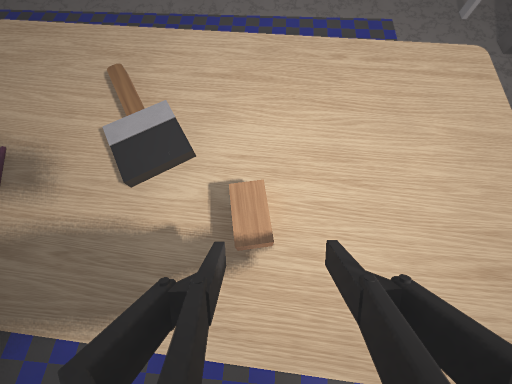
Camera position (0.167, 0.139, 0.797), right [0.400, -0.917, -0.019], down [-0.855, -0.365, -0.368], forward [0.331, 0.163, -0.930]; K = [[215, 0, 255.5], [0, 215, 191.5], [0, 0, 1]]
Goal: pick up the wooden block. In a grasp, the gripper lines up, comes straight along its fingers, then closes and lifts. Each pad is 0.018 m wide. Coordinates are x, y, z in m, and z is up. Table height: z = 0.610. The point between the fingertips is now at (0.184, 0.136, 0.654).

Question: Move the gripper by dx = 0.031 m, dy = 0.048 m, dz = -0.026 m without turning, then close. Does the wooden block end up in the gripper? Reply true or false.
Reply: true

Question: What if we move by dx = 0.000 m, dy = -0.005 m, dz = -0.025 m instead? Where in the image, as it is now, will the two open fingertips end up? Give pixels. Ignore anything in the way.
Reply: (237, 260) and (323, 259)

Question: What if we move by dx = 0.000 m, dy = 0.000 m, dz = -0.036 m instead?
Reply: (232, 258) and (312, 257)

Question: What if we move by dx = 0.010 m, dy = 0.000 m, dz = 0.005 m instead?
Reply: (231, 239) and (332, 237)

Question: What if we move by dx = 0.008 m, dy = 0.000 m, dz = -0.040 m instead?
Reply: (237, 249) and (314, 248)

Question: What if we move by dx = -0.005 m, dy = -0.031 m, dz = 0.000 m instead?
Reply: (268, 282) and (373, 281)

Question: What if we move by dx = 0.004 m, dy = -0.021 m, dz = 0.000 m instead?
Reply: (258, 261) and (360, 260)

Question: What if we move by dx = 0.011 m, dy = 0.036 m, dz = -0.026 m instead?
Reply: (196, 225) and (276, 224)

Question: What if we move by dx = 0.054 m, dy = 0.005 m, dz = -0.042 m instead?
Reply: (253, 200) and (324, 199)
